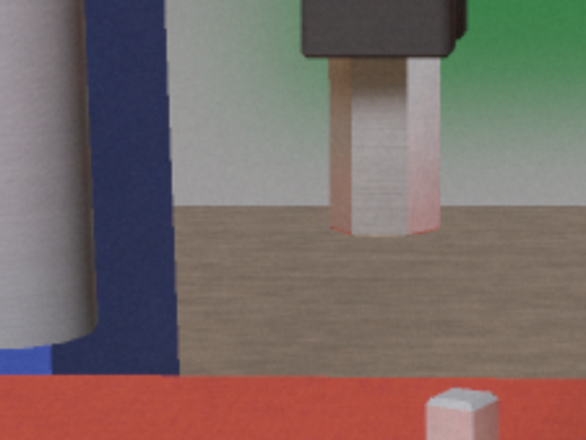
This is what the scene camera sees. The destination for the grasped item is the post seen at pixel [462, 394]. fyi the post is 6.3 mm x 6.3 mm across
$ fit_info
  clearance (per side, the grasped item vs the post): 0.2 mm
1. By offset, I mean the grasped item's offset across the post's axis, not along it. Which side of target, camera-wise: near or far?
Far.
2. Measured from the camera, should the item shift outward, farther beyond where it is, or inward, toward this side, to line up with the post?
Inward
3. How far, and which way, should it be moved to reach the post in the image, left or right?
8.5 mm right
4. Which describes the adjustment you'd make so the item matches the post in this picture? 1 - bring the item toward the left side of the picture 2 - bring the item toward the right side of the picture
2
